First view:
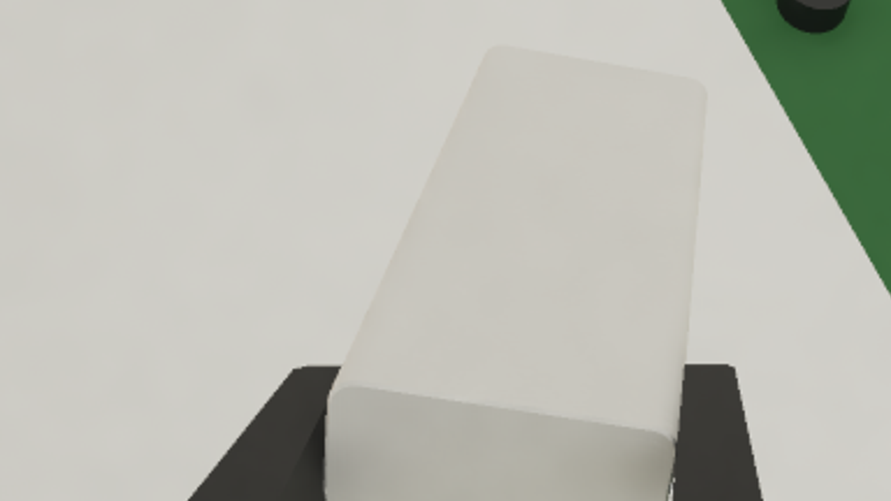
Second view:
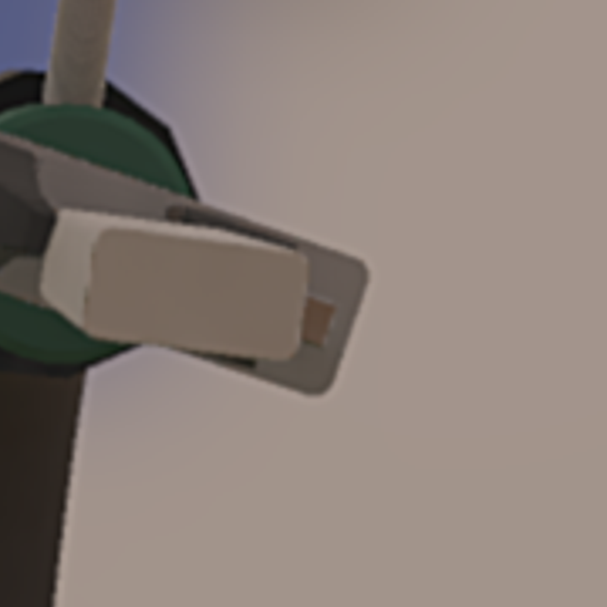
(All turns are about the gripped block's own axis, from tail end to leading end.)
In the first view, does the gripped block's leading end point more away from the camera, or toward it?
Away

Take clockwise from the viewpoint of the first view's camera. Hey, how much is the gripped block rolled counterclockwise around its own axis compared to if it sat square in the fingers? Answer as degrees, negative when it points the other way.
-11
